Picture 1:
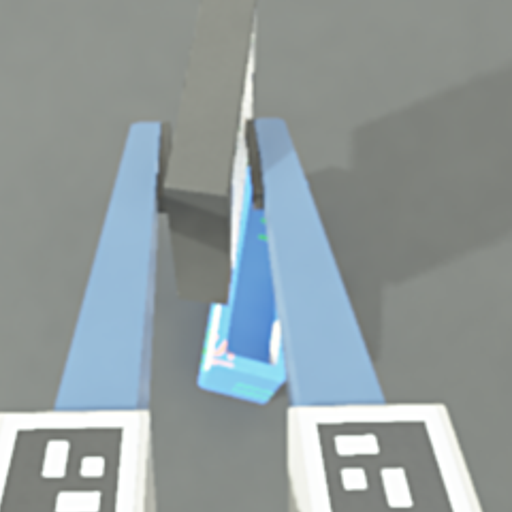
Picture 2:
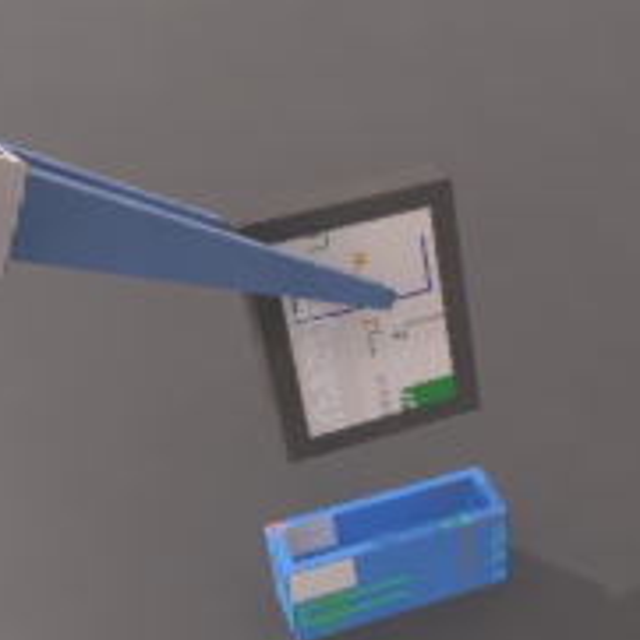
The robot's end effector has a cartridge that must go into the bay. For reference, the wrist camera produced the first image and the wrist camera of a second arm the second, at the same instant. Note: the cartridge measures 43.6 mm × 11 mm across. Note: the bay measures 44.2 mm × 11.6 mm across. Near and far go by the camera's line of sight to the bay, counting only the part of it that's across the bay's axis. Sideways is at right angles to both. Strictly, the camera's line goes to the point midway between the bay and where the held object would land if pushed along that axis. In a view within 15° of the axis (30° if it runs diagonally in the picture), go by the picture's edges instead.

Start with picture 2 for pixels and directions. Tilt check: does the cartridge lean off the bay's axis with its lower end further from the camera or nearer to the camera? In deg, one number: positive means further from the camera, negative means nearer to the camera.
-9
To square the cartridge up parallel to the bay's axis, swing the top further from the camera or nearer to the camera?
nearer
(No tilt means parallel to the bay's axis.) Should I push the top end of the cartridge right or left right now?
Right
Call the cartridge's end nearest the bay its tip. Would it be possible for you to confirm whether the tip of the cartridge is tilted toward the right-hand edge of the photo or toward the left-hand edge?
It is tilted toward the right-hand edge.
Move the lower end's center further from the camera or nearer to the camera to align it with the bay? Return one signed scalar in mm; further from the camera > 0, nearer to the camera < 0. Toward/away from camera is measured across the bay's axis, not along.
-14.9
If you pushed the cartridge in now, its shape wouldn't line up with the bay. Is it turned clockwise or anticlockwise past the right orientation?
It's turned anticlockwise past it.
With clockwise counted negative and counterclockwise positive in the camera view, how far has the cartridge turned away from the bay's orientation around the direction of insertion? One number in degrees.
+2°
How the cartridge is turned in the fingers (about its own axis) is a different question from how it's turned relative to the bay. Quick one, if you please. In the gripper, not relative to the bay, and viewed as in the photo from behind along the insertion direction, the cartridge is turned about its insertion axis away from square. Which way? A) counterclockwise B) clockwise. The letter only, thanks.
B
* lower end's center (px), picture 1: (217, 209)
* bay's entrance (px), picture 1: (263, 264)
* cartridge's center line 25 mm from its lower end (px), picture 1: (216, 155)
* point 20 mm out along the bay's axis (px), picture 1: (281, 231)
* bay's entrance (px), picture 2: (386, 517)
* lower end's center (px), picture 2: (379, 426)
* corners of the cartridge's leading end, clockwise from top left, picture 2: (275, 443), (462, 390), (481, 408), (289, 465)
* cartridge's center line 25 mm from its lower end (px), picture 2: (360, 321)
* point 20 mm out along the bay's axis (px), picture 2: (378, 444)
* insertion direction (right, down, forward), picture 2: [0.01, 0.76, 0.64]
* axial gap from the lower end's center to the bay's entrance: 13.6 mm
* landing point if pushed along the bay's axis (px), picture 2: (384, 474)
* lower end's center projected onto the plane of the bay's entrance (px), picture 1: (208, 232)
